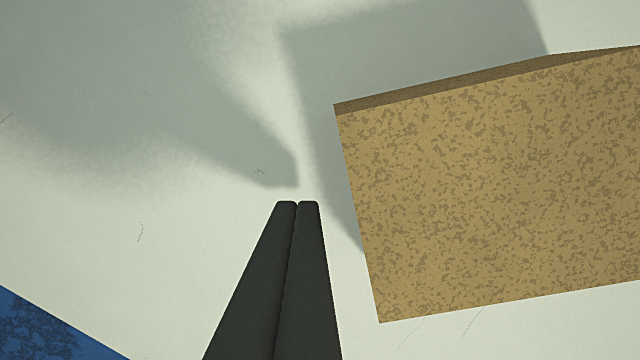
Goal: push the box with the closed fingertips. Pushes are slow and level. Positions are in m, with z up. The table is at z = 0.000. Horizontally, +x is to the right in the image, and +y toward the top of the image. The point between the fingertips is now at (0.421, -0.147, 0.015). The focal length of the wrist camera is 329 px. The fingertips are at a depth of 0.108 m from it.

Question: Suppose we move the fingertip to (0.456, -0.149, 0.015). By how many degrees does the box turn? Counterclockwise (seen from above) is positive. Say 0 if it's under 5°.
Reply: 14
